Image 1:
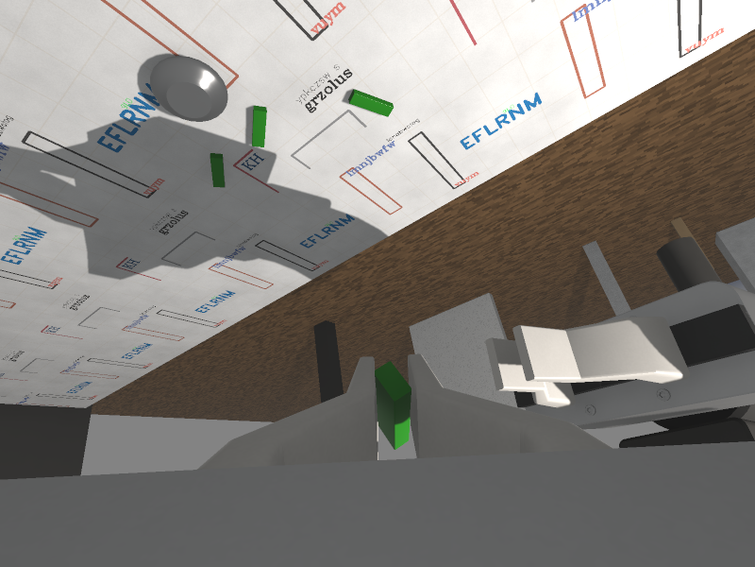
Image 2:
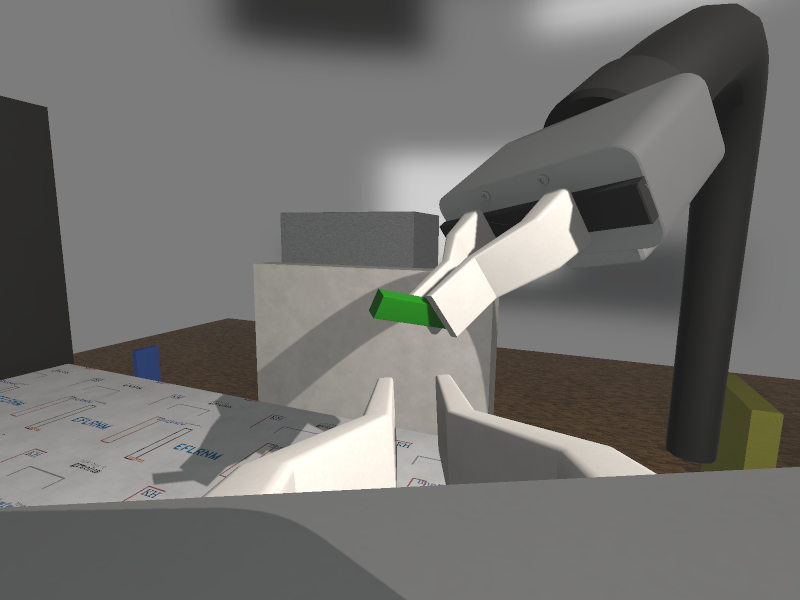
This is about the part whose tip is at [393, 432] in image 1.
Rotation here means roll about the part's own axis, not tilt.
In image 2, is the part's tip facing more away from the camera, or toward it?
toward

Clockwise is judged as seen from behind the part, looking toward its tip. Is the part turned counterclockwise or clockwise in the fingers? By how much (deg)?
counterclockwise, 31 degrees
